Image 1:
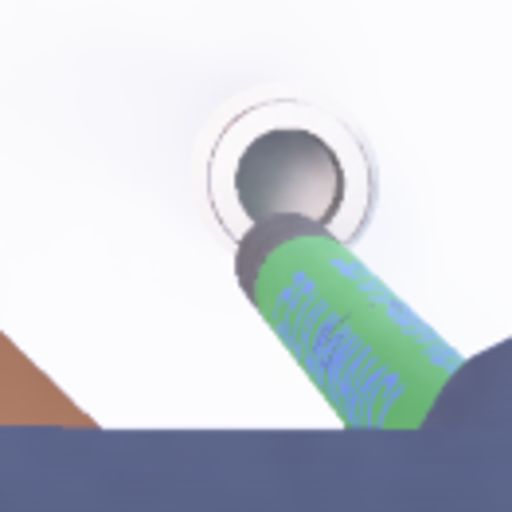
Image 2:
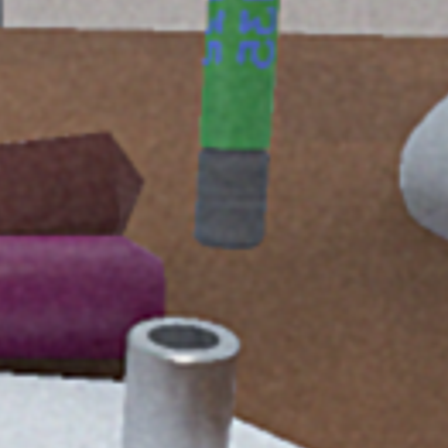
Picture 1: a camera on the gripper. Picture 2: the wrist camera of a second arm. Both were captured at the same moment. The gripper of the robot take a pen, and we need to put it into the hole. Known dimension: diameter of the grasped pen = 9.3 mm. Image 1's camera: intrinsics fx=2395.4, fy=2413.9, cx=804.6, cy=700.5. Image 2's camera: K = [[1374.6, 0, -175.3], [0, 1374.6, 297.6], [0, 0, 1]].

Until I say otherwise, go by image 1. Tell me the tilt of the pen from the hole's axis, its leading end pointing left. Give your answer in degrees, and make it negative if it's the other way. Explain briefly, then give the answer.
Leading end at [286, 263]
50 mm back along its center line: [400, 388]
If it were straight, that would be at [299, 298]
The difference has a component of 97.1 px right
At about 14.73 px/mm, that's 97.1 / 14.73 = 6.6 mm
Its tail end leans asin(6.6 / 50) = 8° that way, so its leading end points left
=> 8
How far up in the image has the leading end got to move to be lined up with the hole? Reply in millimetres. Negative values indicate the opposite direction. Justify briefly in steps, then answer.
Leading end at [286, 263], hole at [290, 183]
Gap along the axis ≈ 12.3 mm
Pushed straight in, it lands at [284, 257]
Its miss has a component of 74.4 px down in the image
Scale that way ≈ 11.1 px/mm
Offset = 74.4 / 11.1 = 6.7 mm
=> 6.7
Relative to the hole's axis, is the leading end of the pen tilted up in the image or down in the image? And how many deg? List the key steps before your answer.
Leading end at [286, 263]
50 mm back along its center line: [400, 388]
If it were straight, that would be at [299, 298]
The difference has a component of 93.2 px down in the image
At about 14.73 px/mm, that's 93.2 / 14.73 = 6.3 mm
Its tail end leans asin(6.3 / 50) = 7° that way, so its leading end points up in the image
=> 7° up
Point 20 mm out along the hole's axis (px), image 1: [294, 186]
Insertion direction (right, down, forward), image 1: [-0.22, -0.22, 0.95]
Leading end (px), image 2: [228, 245]
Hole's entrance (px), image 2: [183, 337]
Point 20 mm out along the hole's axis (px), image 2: [195, 199]
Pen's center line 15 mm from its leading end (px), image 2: [235, 136]
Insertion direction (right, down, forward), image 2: [0.01, 0.94, 0.35]
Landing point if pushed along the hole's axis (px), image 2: [220, 328]
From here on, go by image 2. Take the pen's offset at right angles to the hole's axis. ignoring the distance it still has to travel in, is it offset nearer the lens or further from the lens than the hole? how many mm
further from the lens, 4.7 mm
